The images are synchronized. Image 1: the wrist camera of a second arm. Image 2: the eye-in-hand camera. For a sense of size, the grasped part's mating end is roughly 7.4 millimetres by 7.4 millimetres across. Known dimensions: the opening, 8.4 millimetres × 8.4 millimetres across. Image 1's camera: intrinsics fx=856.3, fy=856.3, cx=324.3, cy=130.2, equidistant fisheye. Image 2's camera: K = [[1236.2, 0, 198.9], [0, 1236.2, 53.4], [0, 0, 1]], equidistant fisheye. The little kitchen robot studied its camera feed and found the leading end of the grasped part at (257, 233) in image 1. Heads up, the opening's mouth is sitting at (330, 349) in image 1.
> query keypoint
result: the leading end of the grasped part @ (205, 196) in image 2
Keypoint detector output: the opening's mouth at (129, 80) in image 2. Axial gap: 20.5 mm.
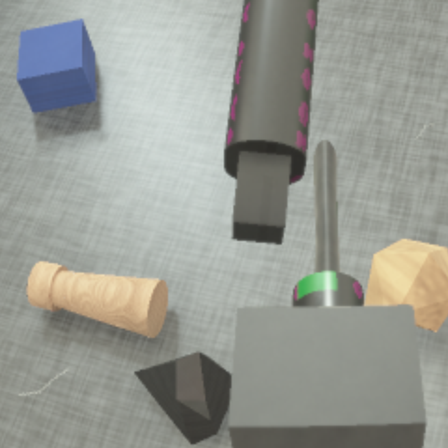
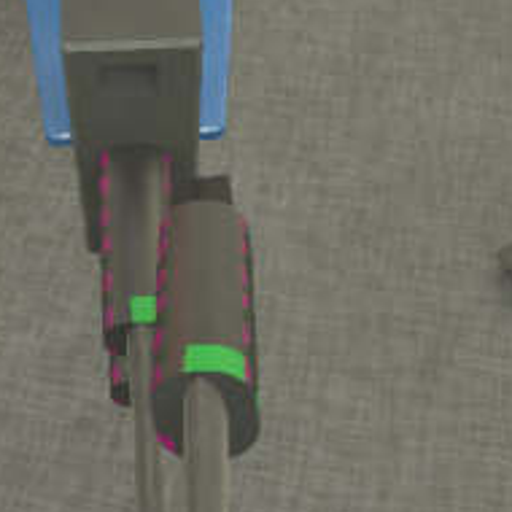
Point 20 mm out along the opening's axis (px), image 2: (135, 199)
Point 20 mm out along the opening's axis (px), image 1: (327, 238)
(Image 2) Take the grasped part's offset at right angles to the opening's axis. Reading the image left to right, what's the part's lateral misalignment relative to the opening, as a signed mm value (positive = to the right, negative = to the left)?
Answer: +10 mm
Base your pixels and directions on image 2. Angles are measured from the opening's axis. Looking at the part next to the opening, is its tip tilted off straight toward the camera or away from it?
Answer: Its tip is tilted off away from the camera.
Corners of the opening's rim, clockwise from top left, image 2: (100, 66), (158, 63), (158, 94), (102, 97)
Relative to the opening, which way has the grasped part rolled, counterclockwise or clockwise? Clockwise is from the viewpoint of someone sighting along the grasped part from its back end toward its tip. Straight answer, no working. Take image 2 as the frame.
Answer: Counterclockwise
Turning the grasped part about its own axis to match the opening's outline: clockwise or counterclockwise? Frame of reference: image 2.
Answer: Clockwise
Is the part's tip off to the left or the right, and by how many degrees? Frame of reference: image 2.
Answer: The right, 4°
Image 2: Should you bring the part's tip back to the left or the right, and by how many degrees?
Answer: The left, 4°
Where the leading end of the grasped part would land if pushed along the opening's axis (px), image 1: (250, 346)
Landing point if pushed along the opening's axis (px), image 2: (196, 75)
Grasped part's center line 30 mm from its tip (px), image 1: (275, 55)
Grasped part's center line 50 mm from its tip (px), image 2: (205, 471)
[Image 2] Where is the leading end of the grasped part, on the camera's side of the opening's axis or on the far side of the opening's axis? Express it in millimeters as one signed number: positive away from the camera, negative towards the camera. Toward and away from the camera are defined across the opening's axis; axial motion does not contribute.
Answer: 0
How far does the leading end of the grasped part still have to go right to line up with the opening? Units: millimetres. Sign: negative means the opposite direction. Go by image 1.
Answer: 10
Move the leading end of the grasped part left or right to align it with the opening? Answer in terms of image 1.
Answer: Right
